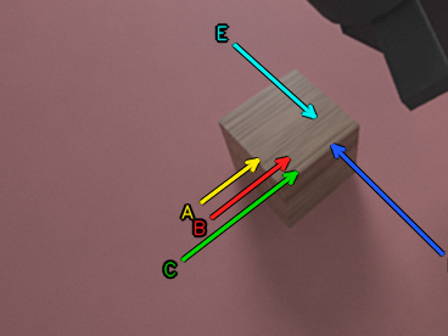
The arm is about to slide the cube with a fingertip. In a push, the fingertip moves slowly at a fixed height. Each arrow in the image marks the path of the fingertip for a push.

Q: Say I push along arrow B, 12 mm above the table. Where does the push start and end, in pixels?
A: From [212, 217] to [287, 159]

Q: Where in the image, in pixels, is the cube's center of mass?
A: [292, 148]

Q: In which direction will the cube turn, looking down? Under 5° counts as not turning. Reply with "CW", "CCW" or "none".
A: none
